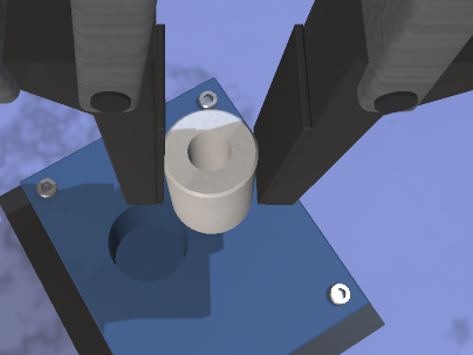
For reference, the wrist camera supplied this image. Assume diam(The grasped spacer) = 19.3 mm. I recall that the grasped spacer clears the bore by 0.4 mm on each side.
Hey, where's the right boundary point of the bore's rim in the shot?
(188, 241)
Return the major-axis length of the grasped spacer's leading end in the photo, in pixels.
81 px
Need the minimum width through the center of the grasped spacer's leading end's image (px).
75 px
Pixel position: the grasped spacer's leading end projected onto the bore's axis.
(147, 233)
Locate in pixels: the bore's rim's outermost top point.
(148, 202)
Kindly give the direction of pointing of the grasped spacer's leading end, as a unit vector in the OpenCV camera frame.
[0.10, 0.36, 0.93]
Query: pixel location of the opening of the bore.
(148, 241)
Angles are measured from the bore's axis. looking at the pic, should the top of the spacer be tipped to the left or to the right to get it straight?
right
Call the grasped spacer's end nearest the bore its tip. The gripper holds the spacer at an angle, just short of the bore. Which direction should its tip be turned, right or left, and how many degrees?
Left, 6 degrees
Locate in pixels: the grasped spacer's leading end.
(211, 194)
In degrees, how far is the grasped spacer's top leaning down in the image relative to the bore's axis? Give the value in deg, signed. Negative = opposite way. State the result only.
-4
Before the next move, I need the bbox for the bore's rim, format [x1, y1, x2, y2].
[108, 203, 187, 281]
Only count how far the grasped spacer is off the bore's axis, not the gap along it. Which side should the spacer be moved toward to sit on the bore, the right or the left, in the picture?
left
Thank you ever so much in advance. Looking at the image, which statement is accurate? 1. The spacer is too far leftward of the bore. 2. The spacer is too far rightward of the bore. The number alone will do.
2
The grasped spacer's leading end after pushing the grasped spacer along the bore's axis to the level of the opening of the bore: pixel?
(208, 204)
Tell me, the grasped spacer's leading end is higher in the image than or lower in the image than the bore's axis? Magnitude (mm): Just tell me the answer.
higher, 9.5 mm
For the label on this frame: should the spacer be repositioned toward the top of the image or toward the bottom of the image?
Bottom
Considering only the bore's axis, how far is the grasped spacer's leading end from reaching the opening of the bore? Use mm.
Hard to tell when looking along the axis: probably 5 to 20 mm. A look from the side would help.
